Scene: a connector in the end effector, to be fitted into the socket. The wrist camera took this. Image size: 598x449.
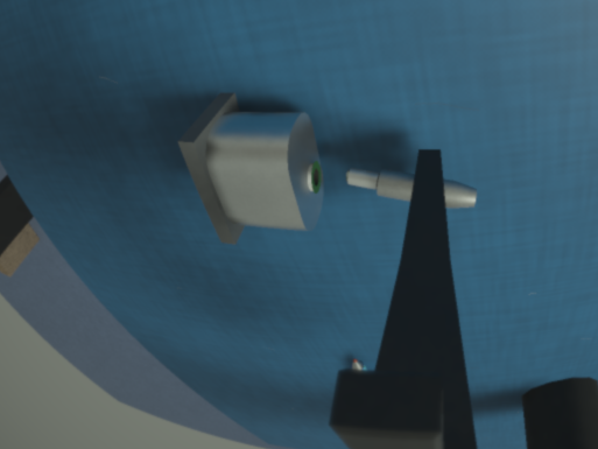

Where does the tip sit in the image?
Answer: (347, 175)
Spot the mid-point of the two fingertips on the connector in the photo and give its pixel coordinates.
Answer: (431, 177)
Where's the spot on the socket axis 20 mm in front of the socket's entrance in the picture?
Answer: (375, 178)
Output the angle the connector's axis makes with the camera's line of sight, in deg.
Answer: 75°
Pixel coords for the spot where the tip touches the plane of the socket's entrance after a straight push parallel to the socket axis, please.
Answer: (315, 174)
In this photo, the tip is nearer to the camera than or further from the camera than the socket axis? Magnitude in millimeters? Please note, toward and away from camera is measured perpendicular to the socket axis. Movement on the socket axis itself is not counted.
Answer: nearer, 1.1 mm
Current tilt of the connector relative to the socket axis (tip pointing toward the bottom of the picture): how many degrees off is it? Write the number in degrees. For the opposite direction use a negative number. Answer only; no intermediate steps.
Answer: -10
